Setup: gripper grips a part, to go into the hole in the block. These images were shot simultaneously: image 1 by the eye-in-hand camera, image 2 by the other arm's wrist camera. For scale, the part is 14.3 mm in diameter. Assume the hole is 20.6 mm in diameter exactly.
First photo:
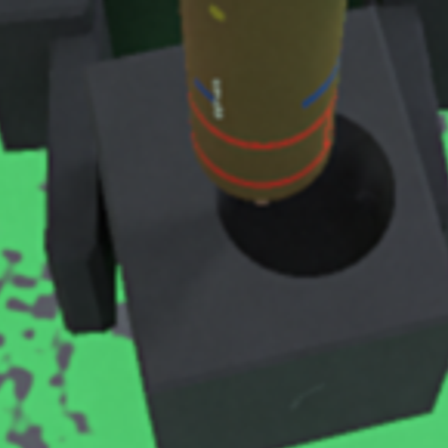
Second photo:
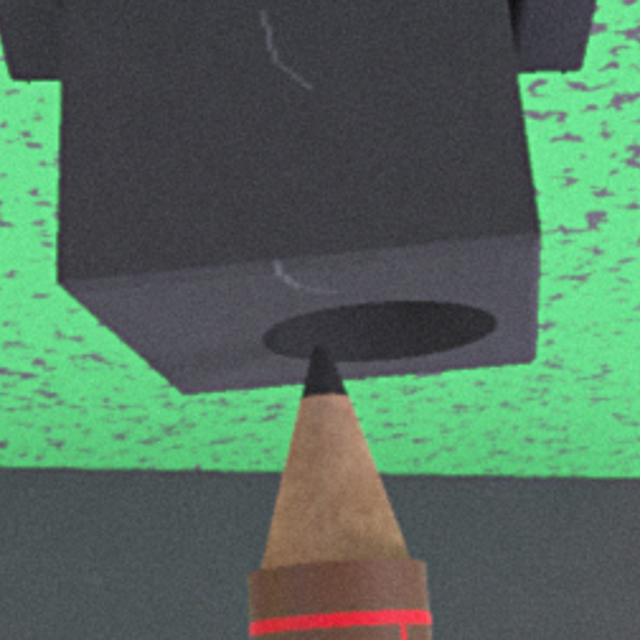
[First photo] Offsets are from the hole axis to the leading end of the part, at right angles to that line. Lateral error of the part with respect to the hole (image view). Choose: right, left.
Left
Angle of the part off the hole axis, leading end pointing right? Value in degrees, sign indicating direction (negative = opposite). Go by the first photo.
0.0
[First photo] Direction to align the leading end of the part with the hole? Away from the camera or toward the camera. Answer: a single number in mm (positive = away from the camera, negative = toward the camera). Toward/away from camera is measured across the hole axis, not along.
1.5
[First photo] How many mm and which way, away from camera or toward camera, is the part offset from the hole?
1.5 mm toward the camera.
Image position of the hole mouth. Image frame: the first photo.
x=305, y=190
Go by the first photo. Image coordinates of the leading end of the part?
x=261, y=198
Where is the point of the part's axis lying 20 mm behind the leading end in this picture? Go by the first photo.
x=262, y=126
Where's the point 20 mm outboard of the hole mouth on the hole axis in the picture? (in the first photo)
x=310, y=117
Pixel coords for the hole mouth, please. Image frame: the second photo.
x=378, y=333
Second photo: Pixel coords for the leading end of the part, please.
x=321, y=347
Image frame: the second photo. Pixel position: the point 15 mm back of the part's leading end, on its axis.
x=333, y=531
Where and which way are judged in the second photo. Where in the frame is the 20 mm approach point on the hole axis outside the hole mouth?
x=401, y=583
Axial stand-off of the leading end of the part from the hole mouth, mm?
0.7 mm
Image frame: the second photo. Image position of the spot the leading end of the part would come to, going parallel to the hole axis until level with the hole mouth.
x=320, y=339
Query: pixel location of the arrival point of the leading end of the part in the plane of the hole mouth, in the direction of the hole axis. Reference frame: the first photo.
x=261, y=201
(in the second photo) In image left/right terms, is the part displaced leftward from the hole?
Yes
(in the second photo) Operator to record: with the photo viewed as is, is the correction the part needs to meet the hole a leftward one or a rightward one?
Rightward
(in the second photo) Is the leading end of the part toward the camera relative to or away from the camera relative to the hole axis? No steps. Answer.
Away
